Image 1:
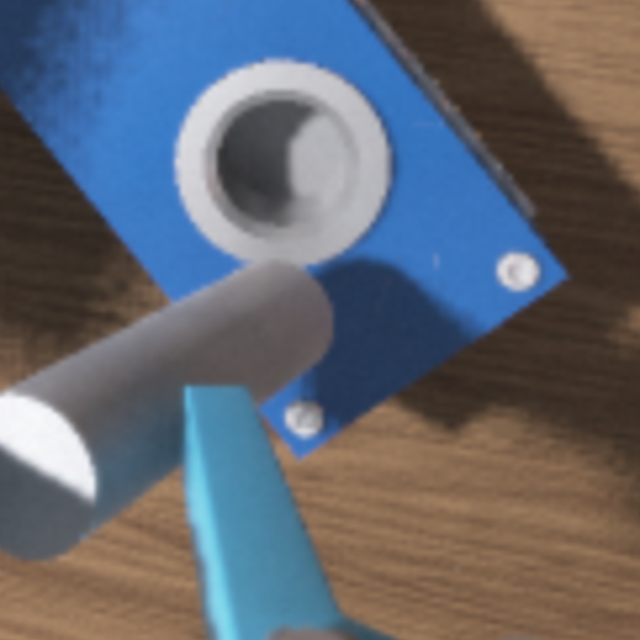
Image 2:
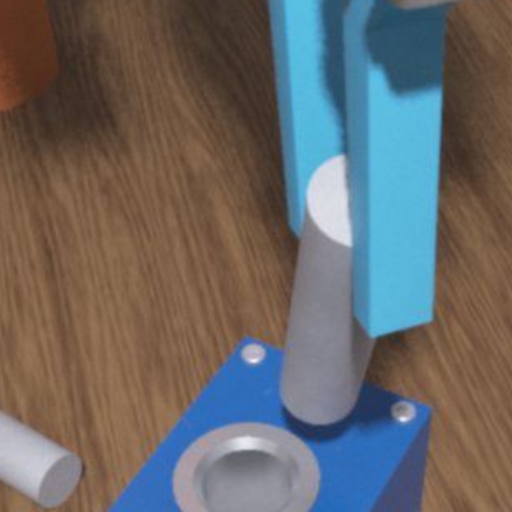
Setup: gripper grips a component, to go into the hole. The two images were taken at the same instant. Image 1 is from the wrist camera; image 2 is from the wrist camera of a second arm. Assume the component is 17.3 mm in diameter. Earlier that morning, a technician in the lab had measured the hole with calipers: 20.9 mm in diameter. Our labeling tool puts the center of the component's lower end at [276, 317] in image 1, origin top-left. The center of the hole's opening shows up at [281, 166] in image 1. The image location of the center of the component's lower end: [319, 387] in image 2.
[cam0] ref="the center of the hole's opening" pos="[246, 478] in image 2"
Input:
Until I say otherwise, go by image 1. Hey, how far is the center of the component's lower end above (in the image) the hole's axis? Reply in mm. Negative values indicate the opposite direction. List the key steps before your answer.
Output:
Tip at [276, 317], hole at [281, 166]
Gap along the axis ≈ 22.7 mm
Pushed straight in, it lands at [281, 277]
Its miss has a component of 111.2 px toward the bottom of the picture
Scale that way ≈ 6.05 px/mm
Offset = 111.2 / 6.05 = 18.4 mm
Final answer: -18.4

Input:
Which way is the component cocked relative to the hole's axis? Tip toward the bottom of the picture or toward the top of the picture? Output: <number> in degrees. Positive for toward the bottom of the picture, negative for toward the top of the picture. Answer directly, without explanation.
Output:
2

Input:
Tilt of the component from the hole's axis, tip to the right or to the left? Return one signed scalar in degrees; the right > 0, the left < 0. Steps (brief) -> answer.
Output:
Tip at [276, 317]
50 mm back along its center line: [121, 415]
If it were straight, that would be at [261, 446]
The difference has a component of 142.4 px to the left
At about 8.81 px/mm, that's 142.4 / 8.81 = 16.2 mm
Its tail end leans asin(16.2 / 50) = 19° that way, so its tip points to the right
Final answer: 19
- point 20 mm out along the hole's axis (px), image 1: [276, 191]
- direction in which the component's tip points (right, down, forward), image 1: [0.50, -0.11, 0.86]
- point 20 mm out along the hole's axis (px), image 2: [241, 422]
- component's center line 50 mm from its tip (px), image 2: [345, 272]
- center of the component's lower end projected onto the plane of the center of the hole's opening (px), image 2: [319, 453]

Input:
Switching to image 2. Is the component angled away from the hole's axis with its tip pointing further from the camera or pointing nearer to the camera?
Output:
further

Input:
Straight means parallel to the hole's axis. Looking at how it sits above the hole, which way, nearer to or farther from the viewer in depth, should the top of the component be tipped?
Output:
Away from the viewer

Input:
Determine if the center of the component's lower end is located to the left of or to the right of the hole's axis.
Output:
right
